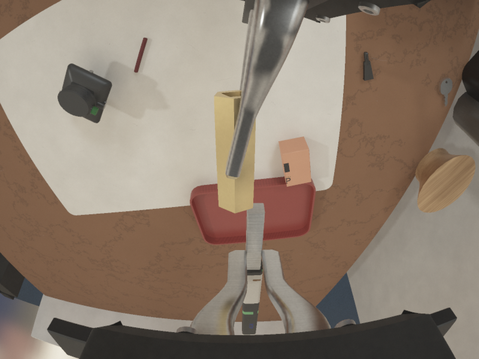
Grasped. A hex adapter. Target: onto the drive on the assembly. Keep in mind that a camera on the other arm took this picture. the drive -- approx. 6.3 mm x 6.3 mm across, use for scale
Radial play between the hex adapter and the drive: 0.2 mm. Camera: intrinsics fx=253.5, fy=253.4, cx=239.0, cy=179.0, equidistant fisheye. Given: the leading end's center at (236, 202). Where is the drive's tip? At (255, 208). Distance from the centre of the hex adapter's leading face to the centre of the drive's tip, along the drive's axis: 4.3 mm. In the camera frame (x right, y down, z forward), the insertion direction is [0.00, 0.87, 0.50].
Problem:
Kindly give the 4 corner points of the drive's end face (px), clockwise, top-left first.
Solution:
(246, 203), (263, 203), (265, 213), (247, 213)

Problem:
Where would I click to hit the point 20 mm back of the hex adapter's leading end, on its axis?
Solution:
(236, 149)

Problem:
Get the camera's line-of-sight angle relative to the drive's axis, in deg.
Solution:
53°

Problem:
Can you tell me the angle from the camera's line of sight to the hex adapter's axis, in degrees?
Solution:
55°

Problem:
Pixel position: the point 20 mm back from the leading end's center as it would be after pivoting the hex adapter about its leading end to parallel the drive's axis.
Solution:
(236, 149)

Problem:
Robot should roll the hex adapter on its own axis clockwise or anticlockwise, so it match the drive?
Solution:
clockwise

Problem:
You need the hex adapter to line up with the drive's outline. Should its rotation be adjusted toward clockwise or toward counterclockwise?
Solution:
It should be adjusted toward clockwise.

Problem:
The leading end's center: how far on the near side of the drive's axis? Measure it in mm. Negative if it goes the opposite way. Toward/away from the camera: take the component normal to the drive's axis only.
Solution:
2

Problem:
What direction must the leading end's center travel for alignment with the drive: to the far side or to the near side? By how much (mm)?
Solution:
far side, 2 mm

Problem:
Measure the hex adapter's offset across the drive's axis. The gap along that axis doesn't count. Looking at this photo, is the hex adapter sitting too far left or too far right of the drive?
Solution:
It's sitting too far left.

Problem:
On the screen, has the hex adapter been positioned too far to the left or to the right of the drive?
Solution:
It has been positioned too far to the left.

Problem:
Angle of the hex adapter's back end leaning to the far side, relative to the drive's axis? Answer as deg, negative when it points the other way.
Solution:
0
